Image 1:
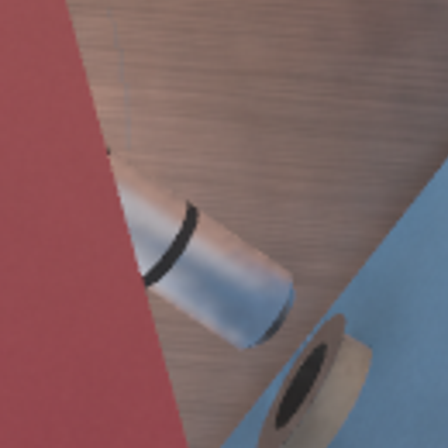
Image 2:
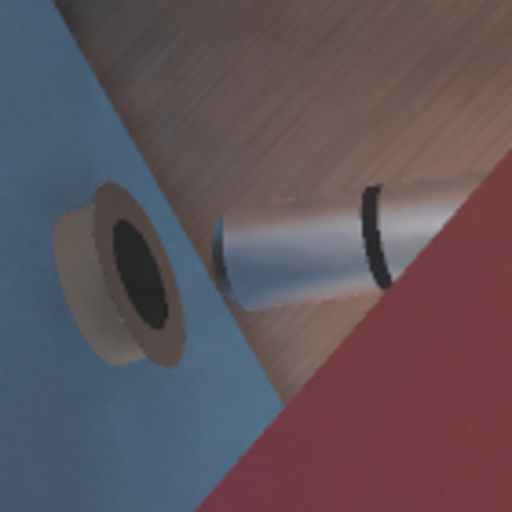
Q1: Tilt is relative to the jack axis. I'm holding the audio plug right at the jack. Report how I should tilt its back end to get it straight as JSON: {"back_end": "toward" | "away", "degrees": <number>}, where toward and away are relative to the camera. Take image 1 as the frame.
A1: {"back_end": "away", "degrees": 9}
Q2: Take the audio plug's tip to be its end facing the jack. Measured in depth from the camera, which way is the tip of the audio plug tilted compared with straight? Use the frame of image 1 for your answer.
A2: Away from the camera
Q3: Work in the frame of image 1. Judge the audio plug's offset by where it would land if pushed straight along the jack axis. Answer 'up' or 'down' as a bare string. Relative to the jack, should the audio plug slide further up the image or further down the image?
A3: down
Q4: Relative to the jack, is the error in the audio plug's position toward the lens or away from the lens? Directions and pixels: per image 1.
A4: Away from the lens
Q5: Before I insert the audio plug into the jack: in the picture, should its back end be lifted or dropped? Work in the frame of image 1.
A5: Dropped
